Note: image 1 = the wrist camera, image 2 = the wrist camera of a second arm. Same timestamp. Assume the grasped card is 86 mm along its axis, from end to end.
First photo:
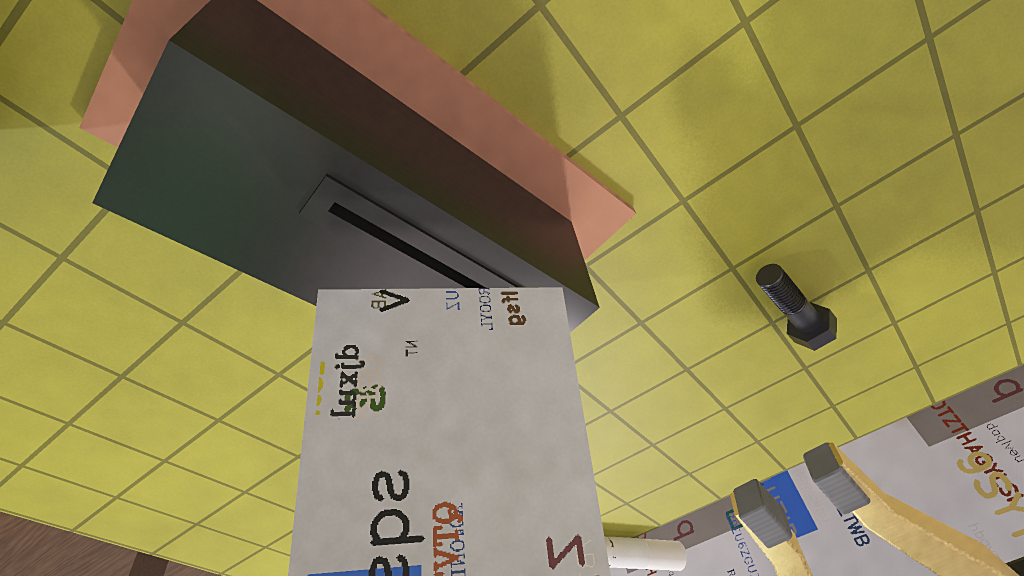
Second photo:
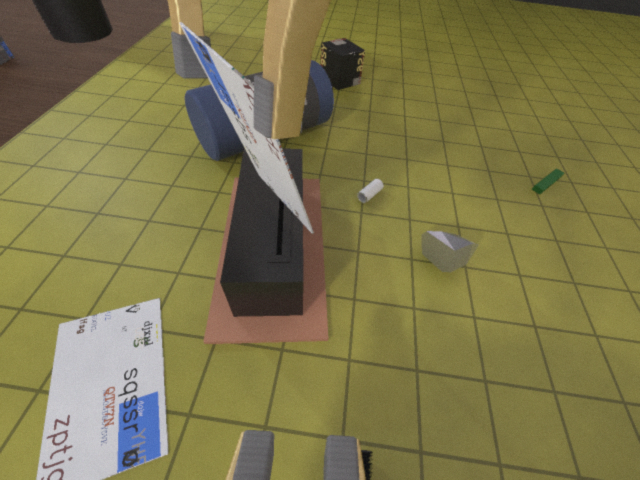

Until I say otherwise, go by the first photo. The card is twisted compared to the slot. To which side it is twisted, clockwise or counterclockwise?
Counterclockwise

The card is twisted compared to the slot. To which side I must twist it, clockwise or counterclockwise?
Clockwise

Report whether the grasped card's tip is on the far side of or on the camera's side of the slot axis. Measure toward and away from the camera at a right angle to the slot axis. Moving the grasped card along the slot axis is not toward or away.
camera's side

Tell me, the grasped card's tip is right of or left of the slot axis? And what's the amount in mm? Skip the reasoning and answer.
right, 2 mm

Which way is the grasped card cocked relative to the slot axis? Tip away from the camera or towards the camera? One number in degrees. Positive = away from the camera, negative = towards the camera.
-16.2

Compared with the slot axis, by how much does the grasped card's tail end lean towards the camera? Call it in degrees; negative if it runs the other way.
-16.2
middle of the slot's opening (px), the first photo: (437, 265)
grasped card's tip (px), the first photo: (444, 288)
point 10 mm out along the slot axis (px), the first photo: (437, 293)
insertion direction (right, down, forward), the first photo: [-0.11, -0.65, 0.75]
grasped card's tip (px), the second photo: (284, 202)
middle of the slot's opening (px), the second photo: (280, 216)
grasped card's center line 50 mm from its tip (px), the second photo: (253, 136)
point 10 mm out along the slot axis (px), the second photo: (280, 204)
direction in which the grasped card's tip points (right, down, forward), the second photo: [0.14, 0.45, 0.88]
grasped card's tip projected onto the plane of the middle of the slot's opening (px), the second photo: (285, 215)
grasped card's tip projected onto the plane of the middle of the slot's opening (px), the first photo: (443, 258)

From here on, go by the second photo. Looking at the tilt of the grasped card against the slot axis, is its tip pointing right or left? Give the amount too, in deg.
right, 13.3°
